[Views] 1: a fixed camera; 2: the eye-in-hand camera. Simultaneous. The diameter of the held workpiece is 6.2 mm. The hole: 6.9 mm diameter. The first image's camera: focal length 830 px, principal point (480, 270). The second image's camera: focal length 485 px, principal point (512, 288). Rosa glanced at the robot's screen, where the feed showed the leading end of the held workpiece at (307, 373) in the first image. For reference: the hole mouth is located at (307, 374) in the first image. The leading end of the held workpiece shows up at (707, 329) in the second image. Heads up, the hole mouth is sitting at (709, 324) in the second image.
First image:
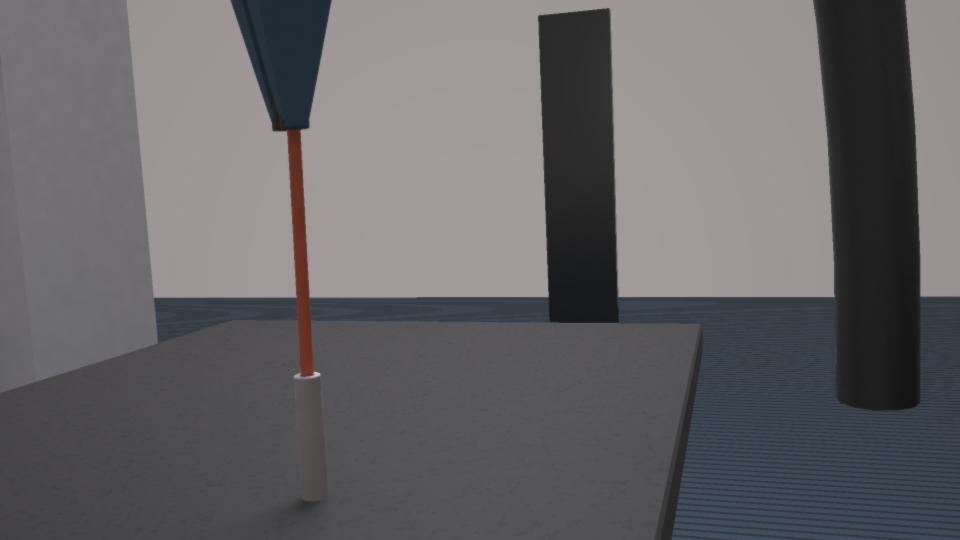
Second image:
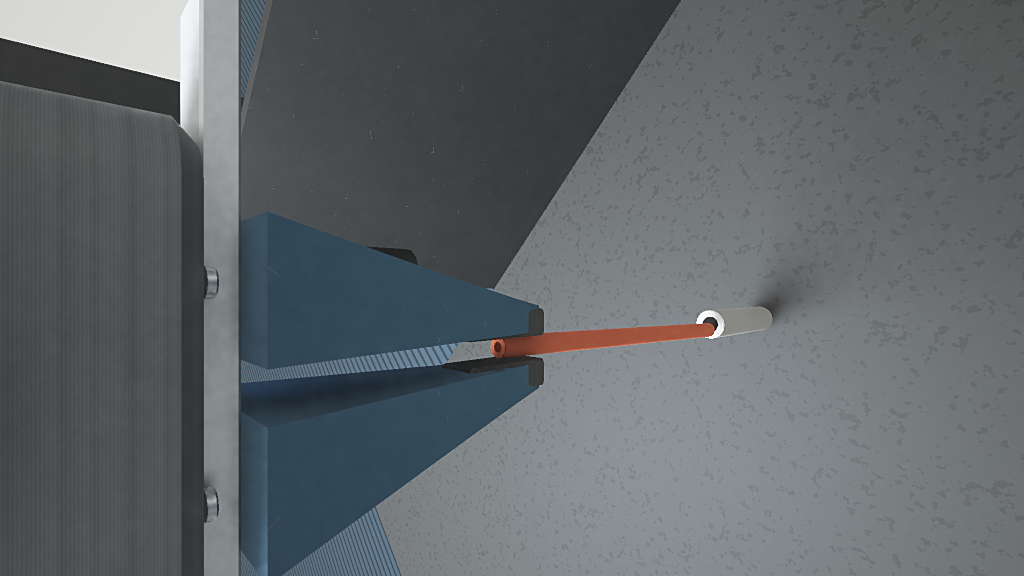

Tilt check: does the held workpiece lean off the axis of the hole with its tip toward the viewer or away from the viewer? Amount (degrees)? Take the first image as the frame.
Away, 1°
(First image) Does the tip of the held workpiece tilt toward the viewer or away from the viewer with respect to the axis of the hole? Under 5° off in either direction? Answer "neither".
neither
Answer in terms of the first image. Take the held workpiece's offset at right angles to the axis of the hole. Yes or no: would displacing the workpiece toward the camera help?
Yes
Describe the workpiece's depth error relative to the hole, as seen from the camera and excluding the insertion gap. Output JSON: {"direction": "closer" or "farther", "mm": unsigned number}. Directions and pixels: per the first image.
{"direction": "farther", "mm": 2.6}
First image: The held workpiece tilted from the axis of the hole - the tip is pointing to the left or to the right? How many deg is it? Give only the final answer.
Left, 1°
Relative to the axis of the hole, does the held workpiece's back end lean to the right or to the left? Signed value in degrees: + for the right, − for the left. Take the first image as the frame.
1
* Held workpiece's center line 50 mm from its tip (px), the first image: (301, 270)
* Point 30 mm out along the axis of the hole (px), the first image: (302, 313)
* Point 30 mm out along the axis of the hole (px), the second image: (677, 328)
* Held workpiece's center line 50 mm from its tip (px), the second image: (648, 334)
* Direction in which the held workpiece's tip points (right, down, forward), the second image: [0.73, 0.02, 0.68]
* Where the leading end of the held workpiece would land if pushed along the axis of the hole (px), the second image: (708, 329)
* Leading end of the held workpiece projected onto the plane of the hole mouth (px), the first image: (307, 373)
